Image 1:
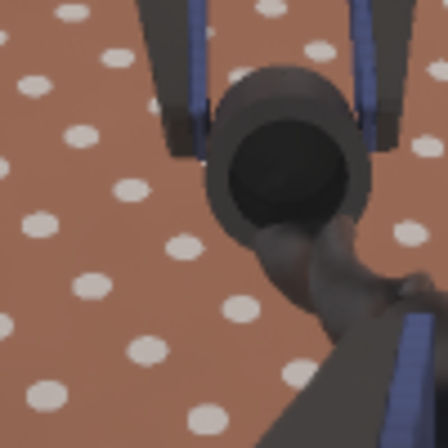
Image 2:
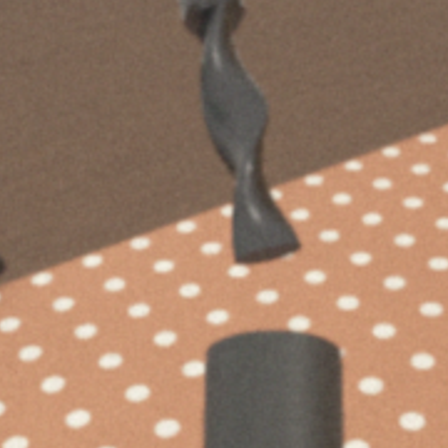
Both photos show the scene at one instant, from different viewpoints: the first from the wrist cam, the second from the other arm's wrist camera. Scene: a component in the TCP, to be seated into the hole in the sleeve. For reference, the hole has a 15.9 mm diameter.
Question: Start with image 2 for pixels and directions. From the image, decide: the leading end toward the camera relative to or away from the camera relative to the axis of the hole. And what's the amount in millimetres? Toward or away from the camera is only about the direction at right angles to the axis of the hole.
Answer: Away, 4 mm
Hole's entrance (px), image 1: (288, 177)
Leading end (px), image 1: (301, 243)
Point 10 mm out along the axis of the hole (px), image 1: (290, 192)
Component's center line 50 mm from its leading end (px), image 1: (421, 346)
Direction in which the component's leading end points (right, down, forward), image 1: [-0.36, -0.14, 0.92]
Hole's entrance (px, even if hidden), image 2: (273, 356)
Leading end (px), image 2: (268, 254)
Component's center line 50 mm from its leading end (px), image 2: (216, 26)
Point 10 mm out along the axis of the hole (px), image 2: (273, 301)
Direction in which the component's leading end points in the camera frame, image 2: [0.20, 0.92, -0.34]
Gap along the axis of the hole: 21 mm
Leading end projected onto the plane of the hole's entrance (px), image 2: (268, 366)
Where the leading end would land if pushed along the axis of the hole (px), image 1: (296, 209)
